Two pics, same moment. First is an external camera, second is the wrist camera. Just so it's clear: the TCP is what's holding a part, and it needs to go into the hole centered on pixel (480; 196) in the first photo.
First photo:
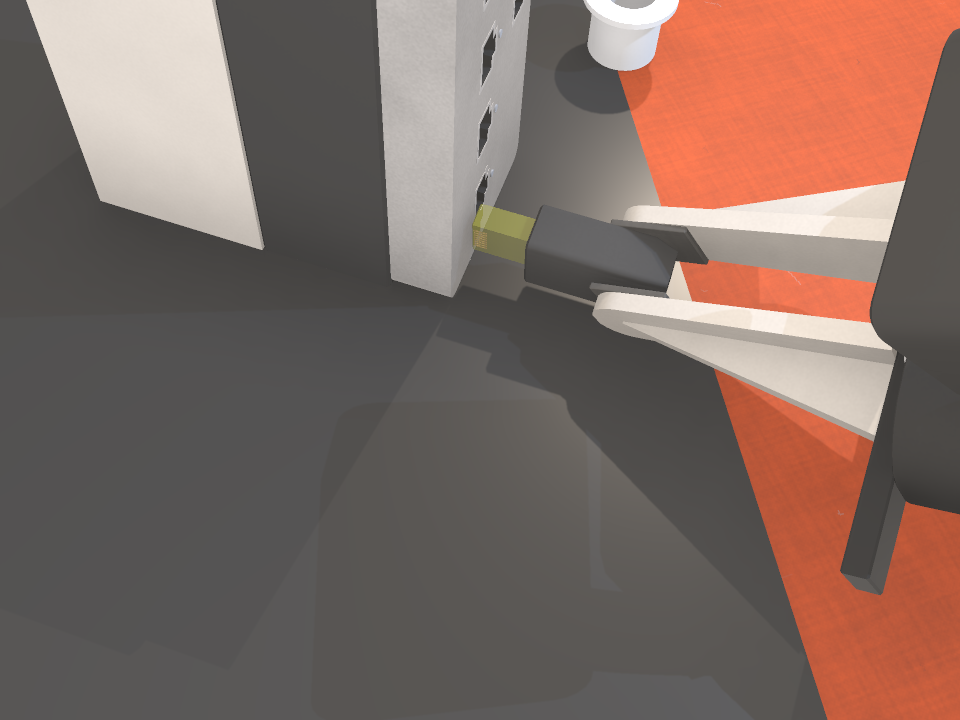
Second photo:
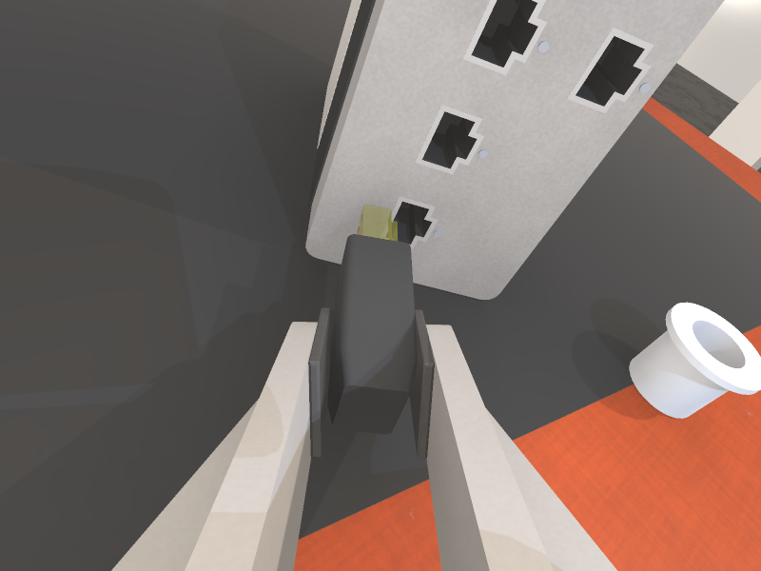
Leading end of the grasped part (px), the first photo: (476, 226)
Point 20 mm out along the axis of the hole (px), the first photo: (554, 218)
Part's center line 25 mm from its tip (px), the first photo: (570, 254)
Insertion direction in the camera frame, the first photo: [-0.94, -0.29, 0.15]
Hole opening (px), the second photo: (406, 223)
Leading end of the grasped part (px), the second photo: (372, 224)
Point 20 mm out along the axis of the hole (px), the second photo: (410, 281)
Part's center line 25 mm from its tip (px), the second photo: (371, 301)
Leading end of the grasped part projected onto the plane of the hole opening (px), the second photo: (372, 220)
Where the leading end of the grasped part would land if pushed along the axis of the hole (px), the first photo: (469, 224)
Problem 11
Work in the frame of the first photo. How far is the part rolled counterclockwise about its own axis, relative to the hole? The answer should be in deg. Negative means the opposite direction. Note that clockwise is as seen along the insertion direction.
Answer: 7
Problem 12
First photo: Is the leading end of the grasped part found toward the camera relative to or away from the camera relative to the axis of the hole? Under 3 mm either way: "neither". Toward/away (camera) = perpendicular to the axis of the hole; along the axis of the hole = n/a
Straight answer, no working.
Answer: Toward
